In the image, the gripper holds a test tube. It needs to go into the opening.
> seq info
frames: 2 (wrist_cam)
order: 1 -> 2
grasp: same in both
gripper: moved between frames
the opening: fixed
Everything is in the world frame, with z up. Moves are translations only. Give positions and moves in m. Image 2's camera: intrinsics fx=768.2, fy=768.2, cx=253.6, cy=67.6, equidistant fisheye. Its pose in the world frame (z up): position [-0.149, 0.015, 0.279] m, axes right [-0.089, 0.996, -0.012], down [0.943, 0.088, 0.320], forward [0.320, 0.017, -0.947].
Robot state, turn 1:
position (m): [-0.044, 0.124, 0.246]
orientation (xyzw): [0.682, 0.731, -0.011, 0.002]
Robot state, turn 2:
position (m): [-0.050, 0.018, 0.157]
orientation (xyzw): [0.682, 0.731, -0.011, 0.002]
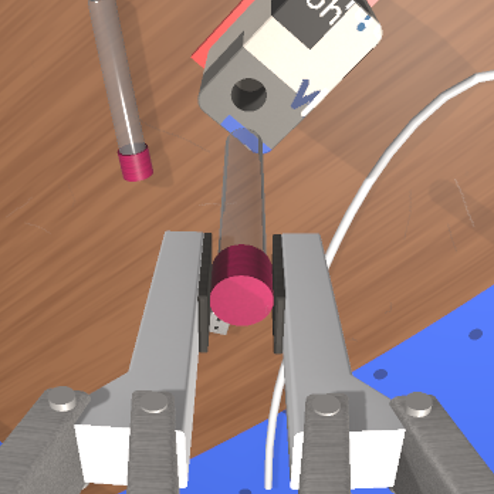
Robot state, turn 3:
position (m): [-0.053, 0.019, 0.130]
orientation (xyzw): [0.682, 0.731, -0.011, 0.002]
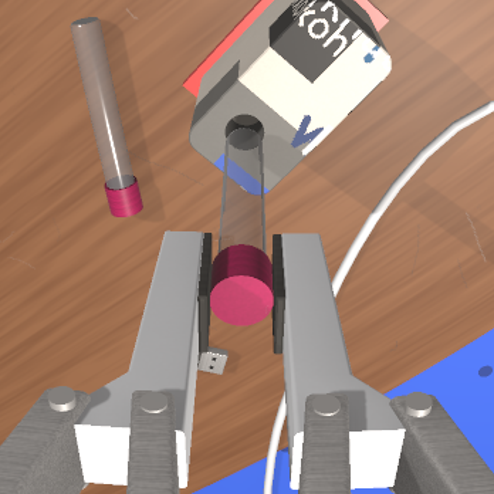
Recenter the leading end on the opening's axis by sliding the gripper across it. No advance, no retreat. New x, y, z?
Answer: [-0.053, 0.019, 0.130]

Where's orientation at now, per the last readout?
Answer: [0.682, 0.731, -0.011, 0.002]

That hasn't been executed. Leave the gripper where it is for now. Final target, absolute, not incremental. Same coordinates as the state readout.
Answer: [-0.053, 0.019, 0.130]

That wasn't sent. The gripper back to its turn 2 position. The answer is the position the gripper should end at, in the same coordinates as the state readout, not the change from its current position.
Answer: [-0.050, 0.018, 0.157]
